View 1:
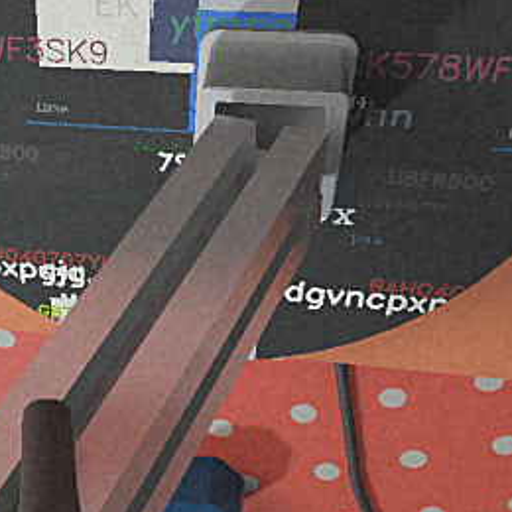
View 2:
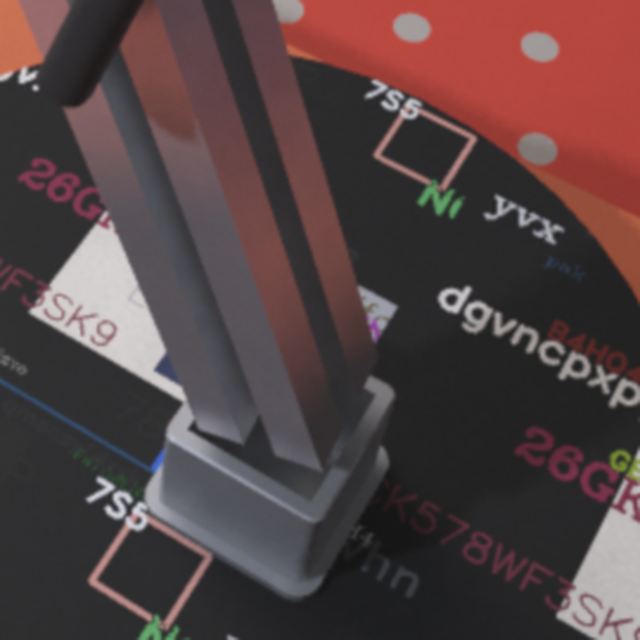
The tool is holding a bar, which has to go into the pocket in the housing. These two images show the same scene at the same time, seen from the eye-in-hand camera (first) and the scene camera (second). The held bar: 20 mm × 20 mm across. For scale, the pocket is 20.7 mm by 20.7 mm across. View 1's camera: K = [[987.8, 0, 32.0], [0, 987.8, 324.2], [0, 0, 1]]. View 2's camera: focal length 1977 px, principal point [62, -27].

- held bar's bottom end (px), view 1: [269, 171]
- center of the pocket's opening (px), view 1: [268, 155]
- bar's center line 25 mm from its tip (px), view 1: [216, 252]
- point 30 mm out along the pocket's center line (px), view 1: [262, 247]
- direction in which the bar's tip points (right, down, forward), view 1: [0.49, -0.63, 0.60]
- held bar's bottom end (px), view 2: [288, 393]
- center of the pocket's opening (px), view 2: [282, 411]
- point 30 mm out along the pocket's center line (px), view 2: [306, 304]
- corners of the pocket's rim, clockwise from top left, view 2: [255, 327], [376, 394], [311, 502], [186, 429]
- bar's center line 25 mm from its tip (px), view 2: [252, 292]
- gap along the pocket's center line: 5.8 mm
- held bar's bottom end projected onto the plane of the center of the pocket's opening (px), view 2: [284, 412]
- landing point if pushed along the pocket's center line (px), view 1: [270, 155]

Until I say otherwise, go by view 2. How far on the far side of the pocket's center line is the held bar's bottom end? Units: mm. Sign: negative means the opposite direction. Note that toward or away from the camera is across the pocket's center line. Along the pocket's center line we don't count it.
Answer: -0.1

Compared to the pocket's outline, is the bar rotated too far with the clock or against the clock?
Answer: against

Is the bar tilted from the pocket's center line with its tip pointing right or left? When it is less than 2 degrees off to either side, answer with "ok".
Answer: right

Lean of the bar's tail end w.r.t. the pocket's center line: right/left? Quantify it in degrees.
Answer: 18 degrees left

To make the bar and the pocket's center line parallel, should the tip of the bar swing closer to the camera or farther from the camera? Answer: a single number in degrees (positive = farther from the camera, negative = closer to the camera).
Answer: 1
